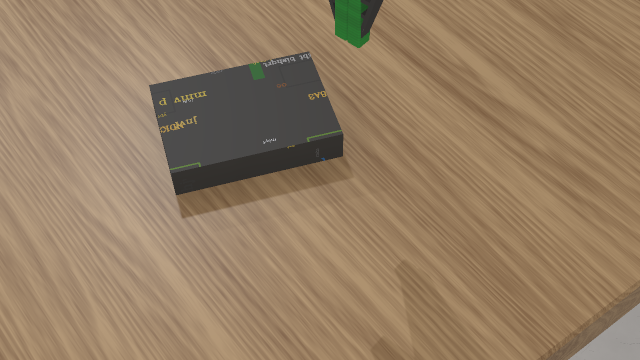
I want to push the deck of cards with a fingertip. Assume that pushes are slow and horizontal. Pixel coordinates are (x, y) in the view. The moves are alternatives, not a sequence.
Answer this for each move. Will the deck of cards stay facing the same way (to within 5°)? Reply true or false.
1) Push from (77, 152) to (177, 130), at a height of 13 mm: true
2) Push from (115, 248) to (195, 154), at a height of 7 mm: true
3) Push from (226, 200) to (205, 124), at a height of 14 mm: false
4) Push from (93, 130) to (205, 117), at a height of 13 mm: true
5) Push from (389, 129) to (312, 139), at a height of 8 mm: false
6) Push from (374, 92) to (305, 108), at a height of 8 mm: true
